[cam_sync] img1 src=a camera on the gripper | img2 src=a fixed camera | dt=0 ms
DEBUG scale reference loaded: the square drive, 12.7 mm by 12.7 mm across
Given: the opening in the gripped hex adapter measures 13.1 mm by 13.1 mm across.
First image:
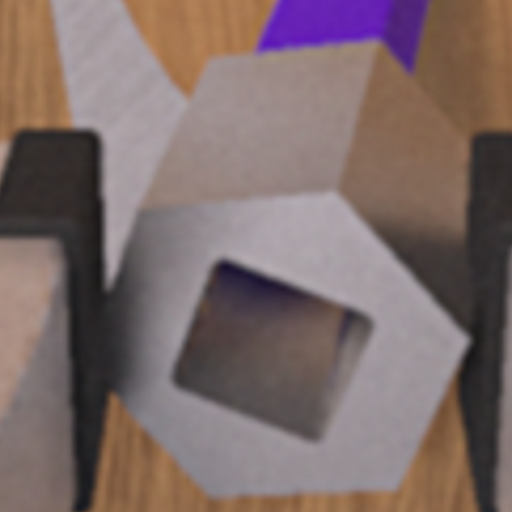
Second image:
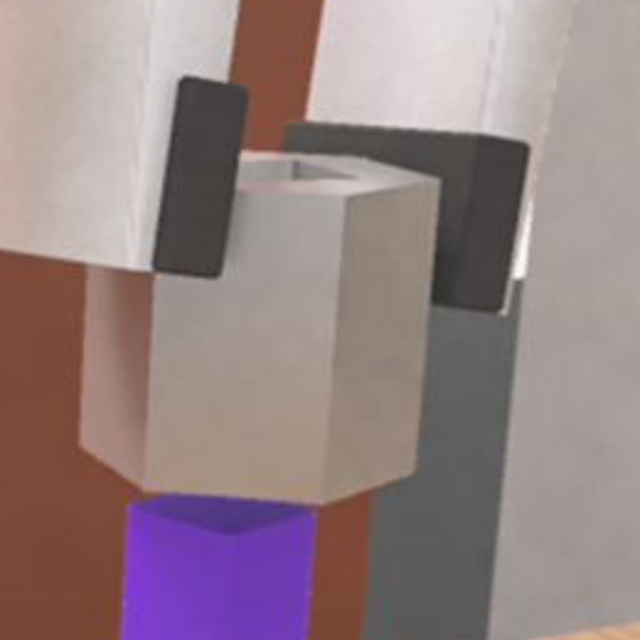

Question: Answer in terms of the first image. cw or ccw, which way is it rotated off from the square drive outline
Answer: cw

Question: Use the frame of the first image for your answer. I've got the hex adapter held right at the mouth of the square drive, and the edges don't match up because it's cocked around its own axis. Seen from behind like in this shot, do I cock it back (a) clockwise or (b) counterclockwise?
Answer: b

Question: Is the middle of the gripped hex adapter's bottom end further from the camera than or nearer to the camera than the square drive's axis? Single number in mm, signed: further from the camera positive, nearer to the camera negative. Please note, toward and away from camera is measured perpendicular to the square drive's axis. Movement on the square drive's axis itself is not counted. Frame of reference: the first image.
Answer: 0
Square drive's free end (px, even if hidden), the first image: [309, 148]
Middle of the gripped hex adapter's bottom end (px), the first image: [321, 180]
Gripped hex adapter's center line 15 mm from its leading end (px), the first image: [294, 270]
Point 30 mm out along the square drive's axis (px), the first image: [249, 333]
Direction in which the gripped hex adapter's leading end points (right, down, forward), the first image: [0.20, -0.40, 0.90]
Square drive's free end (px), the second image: [221, 508]
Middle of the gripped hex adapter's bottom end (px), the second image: [244, 460]
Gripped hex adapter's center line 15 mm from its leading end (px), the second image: [254, 300]
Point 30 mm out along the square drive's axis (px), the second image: [241, 183]
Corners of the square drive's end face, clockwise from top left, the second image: [124, 505], [212, 482], [318, 511], [230, 536]
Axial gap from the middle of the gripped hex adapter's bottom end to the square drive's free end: 4 mm
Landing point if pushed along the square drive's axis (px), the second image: [241, 507]
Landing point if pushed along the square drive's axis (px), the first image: [329, 157]

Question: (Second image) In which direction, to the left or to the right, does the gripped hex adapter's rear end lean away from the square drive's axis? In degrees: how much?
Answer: 0.0°
